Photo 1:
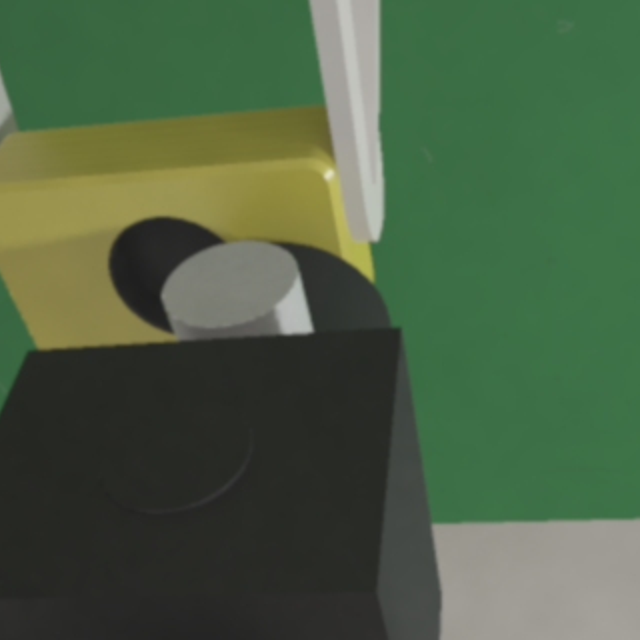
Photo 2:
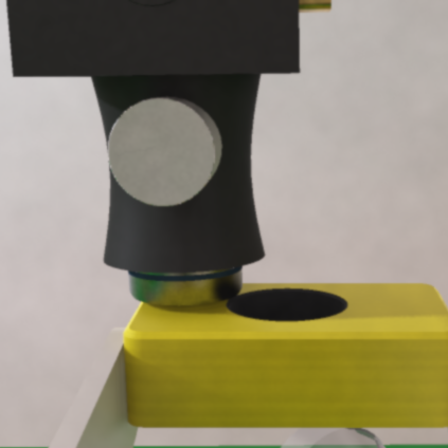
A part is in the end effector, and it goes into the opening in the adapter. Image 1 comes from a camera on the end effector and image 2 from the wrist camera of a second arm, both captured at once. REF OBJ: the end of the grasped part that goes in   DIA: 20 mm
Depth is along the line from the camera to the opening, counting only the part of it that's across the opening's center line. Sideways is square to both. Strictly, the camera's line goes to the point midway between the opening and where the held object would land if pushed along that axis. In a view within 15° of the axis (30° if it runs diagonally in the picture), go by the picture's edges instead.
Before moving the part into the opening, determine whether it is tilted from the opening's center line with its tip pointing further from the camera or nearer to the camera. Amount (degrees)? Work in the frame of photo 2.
nearer, 2.0°

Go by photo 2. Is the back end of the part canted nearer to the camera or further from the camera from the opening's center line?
further

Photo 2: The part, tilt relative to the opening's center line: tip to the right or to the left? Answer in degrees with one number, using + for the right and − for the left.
0.8

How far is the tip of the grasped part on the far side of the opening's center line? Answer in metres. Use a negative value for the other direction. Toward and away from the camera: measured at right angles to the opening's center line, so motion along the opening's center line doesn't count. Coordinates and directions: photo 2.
0.005

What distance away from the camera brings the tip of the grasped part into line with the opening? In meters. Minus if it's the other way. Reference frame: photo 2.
-0.005

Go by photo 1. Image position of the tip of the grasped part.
x=299, y=297

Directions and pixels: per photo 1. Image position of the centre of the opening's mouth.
x=179, y=280

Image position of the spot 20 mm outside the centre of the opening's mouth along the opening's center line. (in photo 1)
x=145, y=366

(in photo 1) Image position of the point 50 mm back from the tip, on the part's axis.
x=245, y=567

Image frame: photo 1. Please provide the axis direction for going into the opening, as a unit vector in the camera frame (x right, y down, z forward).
[0.09, -0.76, 0.64]

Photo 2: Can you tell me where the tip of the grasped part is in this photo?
x=186, y=292

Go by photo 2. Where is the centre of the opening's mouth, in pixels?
x=287, y=303

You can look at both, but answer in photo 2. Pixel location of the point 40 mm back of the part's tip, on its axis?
x=176, y=60

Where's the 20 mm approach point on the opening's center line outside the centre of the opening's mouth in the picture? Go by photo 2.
x=286, y=189

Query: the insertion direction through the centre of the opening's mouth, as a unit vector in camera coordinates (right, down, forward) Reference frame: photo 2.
[0.00, 0.96, 0.27]

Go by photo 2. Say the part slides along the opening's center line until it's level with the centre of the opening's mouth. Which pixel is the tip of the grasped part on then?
x=186, y=298

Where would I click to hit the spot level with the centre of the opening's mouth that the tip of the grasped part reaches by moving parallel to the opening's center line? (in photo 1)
x=300, y=293
